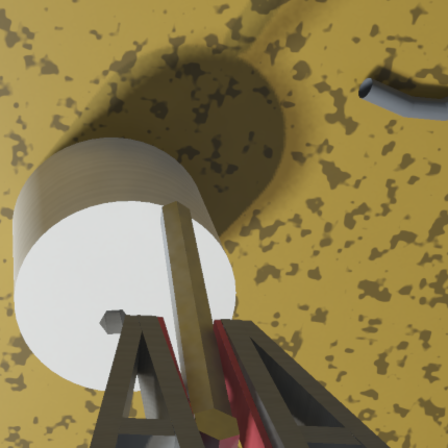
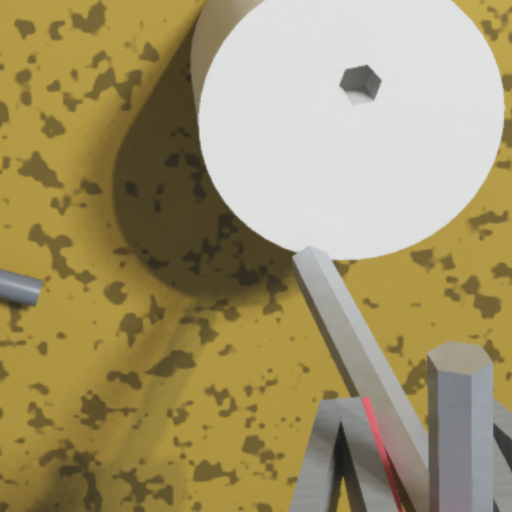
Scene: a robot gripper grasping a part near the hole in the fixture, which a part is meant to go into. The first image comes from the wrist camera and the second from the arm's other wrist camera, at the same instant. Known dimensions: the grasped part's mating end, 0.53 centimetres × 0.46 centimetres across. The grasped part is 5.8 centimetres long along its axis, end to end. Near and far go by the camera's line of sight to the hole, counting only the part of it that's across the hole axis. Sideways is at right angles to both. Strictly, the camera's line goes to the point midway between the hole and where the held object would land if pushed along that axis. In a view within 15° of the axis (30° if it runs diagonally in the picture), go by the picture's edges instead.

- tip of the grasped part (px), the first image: (174, 214)
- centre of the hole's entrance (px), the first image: (115, 322)
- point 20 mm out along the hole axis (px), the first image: (129, 397)
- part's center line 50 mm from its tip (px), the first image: (208, 410)
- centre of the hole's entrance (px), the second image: (359, 85)
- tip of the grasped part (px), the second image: (309, 262)
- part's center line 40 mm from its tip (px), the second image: (404, 448)
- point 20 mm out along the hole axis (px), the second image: (391, 140)
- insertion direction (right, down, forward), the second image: [0.00, -0.27, 0.96]
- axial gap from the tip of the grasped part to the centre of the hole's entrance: 2.0 mm
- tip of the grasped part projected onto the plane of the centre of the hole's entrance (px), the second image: (307, 256)
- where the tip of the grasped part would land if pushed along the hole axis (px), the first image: (172, 208)

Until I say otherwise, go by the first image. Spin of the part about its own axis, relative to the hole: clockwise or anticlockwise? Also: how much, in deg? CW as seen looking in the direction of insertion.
anticlockwise, 22°

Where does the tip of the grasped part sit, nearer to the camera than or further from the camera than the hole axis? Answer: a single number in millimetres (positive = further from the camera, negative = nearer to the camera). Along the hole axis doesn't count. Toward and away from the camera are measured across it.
-19.1

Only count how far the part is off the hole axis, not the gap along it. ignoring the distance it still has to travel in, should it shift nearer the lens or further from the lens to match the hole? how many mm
further from the lens, 19.1 mm

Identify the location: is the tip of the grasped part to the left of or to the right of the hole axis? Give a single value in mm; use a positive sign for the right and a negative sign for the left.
+14.5

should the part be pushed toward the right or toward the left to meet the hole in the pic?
toward the left

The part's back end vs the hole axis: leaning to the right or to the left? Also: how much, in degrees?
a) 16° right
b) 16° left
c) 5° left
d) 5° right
c

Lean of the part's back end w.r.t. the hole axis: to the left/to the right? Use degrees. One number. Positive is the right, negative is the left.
-5

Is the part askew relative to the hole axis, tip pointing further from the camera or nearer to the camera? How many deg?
further, 3°
